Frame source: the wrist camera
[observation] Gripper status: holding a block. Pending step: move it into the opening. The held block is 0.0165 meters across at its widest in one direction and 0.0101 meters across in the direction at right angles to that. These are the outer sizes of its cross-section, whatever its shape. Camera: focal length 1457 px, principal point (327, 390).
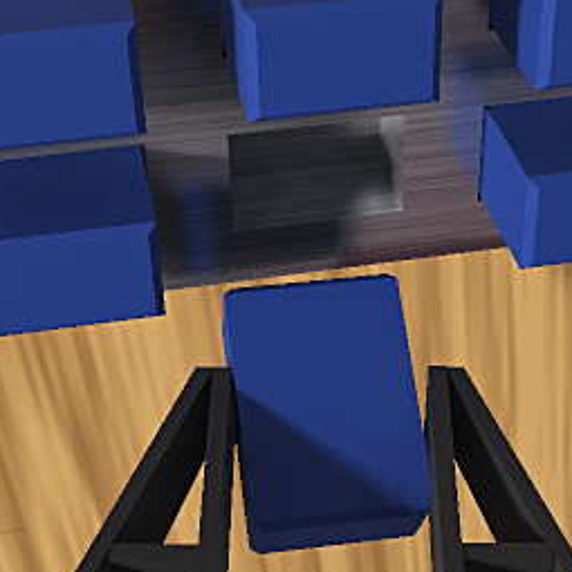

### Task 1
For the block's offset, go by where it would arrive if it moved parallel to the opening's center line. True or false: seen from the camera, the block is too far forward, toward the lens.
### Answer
False

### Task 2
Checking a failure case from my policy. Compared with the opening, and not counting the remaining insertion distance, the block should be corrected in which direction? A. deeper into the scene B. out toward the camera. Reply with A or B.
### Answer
B

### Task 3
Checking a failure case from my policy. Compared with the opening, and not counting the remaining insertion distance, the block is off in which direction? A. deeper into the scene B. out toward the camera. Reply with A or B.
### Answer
A

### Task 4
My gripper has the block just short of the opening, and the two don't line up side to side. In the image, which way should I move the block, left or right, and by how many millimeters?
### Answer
Right, 5.2 mm

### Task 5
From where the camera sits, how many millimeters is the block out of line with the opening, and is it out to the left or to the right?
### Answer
5.2 mm, to the left

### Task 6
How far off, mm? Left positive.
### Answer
5.2 mm

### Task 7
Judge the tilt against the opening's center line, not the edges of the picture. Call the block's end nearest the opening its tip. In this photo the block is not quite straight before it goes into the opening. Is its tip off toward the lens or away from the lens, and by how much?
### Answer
Toward the lens, 30.4°

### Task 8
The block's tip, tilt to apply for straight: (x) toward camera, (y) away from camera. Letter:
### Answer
y

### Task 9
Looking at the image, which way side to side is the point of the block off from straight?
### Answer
Right

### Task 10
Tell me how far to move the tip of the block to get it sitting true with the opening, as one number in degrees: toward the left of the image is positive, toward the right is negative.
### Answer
10.1°

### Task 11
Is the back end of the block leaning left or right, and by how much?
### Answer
Left, 10.1°
